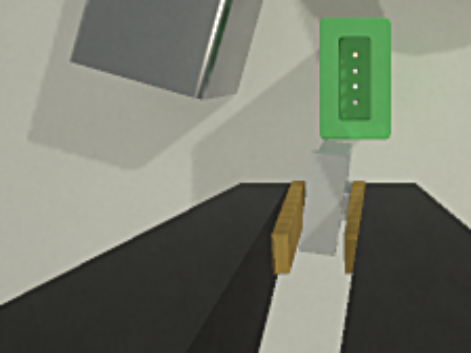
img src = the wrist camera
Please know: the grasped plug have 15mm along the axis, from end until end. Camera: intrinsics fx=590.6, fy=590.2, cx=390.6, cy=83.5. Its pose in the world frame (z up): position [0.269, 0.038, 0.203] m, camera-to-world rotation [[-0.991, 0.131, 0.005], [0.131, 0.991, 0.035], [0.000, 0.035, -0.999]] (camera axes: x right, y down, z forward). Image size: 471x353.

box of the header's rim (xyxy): [338, 36, 371, 120]
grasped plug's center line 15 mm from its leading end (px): (323, 204)
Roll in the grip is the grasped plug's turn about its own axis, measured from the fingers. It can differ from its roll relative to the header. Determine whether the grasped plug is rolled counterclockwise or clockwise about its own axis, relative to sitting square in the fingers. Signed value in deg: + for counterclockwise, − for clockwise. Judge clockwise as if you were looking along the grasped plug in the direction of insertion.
-8
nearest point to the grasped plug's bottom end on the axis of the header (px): (354, 79)
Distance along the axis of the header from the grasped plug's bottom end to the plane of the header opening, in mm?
Unclear from nearly end-on: about 0 to 11 mm. A look from the side would settle it.
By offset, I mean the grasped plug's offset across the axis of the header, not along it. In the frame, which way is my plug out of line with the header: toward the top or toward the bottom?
bottom
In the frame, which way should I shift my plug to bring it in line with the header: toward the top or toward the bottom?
top
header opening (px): (354, 78)
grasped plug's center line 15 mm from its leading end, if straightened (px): (324, 198)
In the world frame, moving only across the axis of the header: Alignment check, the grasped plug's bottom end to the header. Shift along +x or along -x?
-x
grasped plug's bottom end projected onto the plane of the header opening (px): (333, 179)
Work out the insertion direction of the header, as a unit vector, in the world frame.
[0.00, 0.00, -1.00]
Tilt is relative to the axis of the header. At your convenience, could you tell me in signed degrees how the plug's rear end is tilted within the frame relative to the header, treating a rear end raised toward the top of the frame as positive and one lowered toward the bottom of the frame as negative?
-3°
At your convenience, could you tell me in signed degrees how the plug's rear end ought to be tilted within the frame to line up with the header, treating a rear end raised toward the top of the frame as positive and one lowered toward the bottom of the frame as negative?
+3°
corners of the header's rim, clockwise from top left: (338, 36), (371, 36), (371, 120), (338, 120)
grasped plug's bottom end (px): (333, 180)
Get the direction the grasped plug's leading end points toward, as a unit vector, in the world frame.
[-0.01, -0.06, -1.00]
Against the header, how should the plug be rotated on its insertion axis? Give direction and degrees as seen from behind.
Anticlockwise 8°
